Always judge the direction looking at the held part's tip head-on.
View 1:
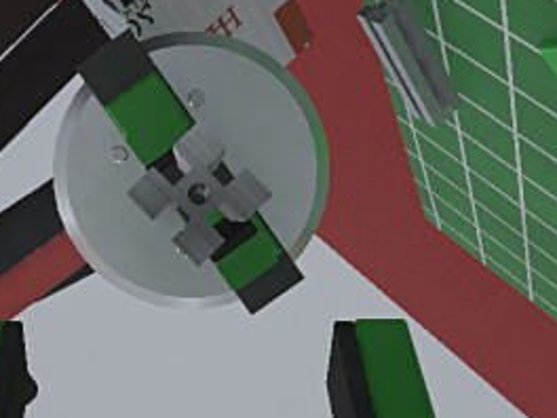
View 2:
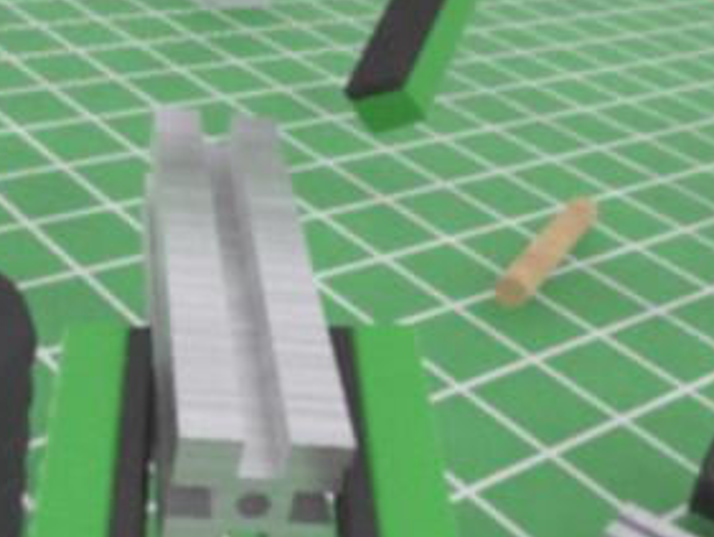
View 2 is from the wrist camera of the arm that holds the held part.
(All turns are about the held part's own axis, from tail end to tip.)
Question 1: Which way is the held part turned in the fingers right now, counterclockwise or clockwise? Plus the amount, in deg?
counterclockwise, 8.7°
